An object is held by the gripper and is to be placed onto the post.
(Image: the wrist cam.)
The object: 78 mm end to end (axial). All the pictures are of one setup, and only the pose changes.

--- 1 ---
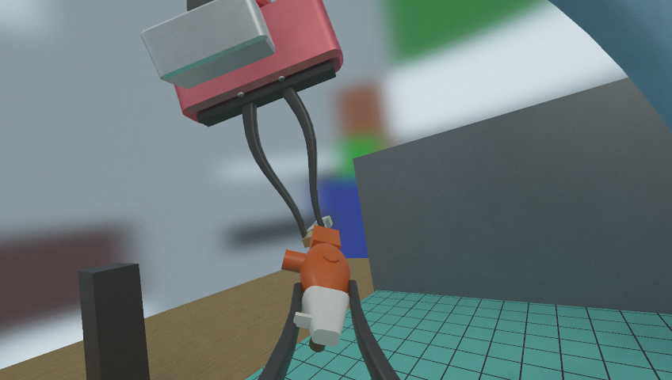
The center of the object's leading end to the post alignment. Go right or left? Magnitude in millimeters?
11 mm left
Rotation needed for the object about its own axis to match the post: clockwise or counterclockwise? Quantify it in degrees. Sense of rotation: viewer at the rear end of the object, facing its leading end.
35° counterclockwise
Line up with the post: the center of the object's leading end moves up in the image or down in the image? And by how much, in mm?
7 mm down
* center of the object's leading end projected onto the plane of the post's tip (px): [326, 231]

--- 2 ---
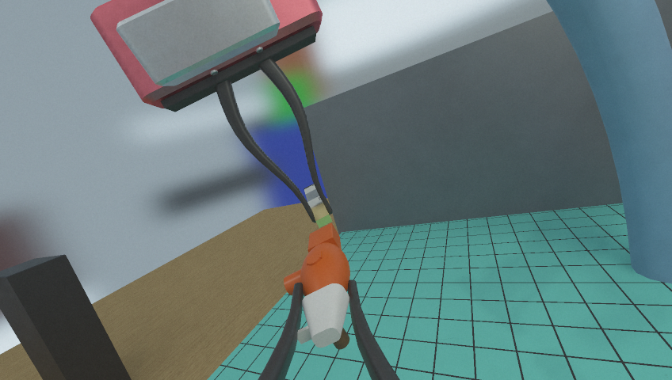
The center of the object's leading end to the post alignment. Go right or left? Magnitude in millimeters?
3 mm right
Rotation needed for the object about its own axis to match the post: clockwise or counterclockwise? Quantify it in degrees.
2° clockwise
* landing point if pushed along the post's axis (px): [319, 222]

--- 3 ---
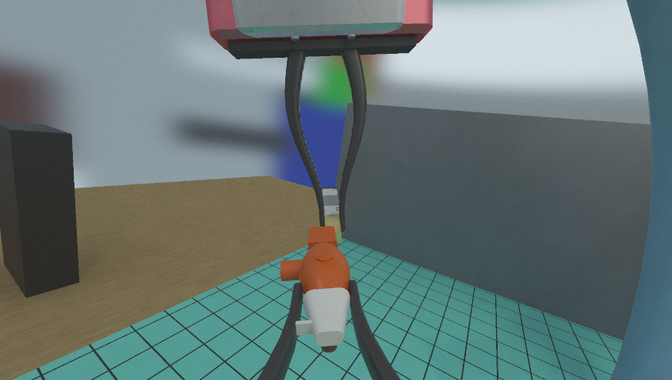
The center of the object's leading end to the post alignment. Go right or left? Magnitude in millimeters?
7 mm right
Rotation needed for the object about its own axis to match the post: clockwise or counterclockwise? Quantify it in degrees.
0°
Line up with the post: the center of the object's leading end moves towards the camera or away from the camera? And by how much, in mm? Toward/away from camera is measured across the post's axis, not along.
5 mm away
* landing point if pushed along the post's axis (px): [321, 231]
